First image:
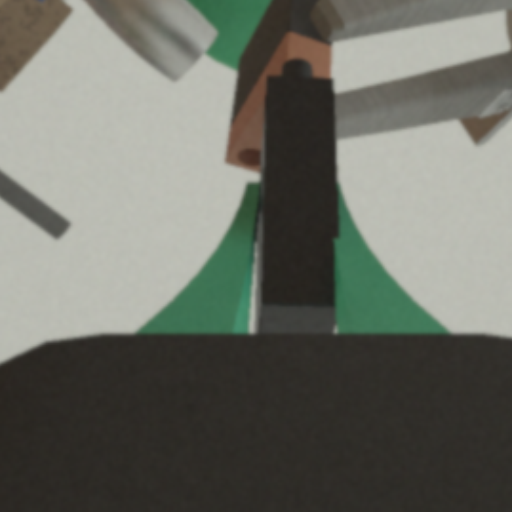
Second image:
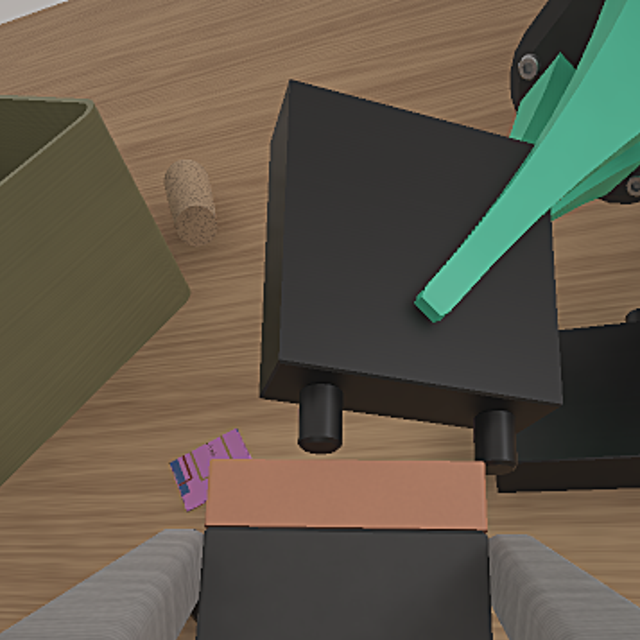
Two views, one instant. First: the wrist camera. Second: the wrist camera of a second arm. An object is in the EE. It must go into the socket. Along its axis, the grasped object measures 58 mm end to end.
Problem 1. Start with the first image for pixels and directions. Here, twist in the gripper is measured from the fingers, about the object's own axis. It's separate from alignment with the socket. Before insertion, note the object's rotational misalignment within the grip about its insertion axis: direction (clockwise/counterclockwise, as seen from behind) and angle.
Clockwise, 4°

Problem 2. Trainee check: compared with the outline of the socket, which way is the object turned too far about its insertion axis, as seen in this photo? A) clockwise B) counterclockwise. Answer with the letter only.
B

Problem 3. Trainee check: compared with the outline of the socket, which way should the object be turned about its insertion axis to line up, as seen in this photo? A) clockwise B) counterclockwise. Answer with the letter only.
A

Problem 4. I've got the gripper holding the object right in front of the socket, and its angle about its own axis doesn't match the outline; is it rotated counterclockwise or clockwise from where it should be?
It's rotated 19° counterclockwise from where it should be.

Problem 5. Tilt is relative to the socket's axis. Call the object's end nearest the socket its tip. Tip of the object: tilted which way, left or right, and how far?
4° to the left

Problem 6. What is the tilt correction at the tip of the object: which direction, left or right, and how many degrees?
Right, 4°

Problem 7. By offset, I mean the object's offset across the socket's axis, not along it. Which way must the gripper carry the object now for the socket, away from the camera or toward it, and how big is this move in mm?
Away from the camera, 9 mm.

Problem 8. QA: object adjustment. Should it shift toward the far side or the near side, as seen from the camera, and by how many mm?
Far side, 9 mm

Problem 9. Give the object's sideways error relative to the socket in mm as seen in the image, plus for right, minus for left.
+4 mm
